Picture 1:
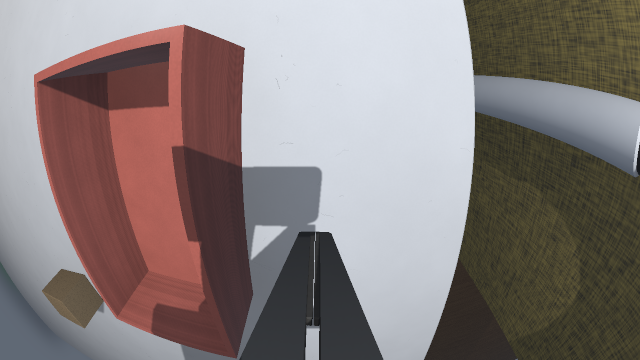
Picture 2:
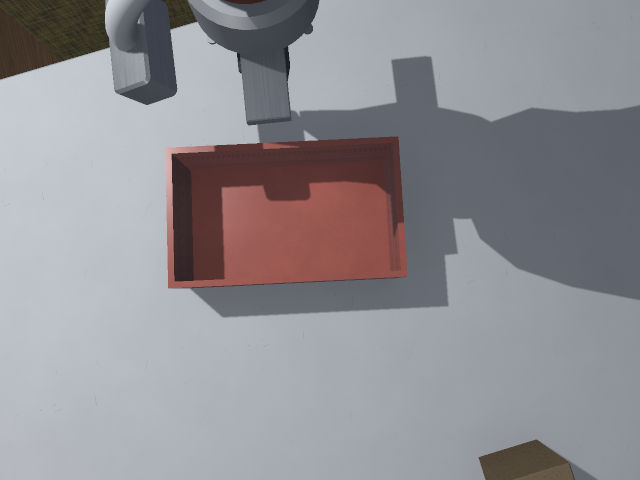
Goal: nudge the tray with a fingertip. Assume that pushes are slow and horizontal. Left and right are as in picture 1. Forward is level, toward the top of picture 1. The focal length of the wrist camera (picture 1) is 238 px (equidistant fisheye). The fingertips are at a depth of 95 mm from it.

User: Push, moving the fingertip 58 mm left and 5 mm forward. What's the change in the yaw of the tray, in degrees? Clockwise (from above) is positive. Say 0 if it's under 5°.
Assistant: 0

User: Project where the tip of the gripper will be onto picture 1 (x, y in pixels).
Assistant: (184, 220)

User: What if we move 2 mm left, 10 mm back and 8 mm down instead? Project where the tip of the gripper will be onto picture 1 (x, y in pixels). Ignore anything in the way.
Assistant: (312, 242)

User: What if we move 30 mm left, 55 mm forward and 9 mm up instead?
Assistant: (215, 99)
